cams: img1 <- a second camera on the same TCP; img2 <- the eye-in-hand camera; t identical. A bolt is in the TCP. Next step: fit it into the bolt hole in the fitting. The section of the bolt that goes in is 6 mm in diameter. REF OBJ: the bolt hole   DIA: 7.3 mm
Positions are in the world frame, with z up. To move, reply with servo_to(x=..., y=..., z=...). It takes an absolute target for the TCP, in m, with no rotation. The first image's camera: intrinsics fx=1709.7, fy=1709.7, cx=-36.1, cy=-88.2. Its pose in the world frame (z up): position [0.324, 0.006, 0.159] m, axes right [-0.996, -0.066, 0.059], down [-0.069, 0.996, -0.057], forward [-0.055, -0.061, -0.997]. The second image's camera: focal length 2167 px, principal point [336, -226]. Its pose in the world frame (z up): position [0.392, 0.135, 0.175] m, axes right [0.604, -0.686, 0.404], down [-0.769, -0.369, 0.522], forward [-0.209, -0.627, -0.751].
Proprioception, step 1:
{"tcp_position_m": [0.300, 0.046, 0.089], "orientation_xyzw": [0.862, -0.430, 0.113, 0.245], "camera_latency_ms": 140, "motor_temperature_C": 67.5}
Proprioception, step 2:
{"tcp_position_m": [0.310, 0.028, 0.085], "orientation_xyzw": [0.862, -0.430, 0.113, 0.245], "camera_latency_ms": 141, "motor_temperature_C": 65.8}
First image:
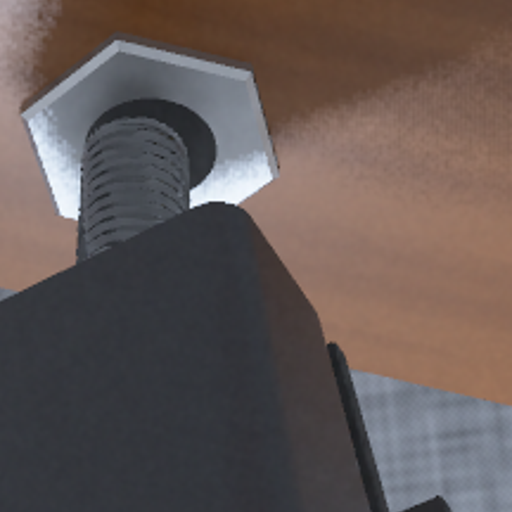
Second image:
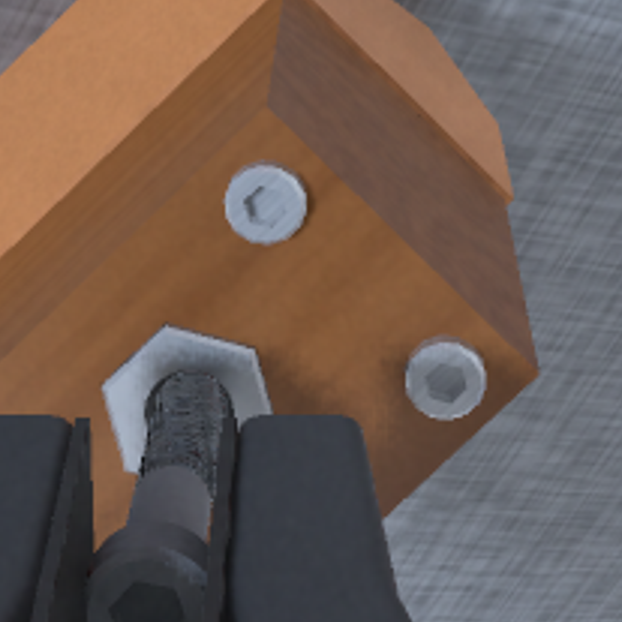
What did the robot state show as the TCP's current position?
[0.310, 0.028, 0.085]
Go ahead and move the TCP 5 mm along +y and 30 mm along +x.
servo_to(x=0.340, y=0.033, z=0.085)
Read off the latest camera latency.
141 ms
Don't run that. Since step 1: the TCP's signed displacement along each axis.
[0.010, -0.018, -0.004]
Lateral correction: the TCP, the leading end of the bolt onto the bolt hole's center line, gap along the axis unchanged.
servo_to(x=0.309, y=0.028, z=0.085)
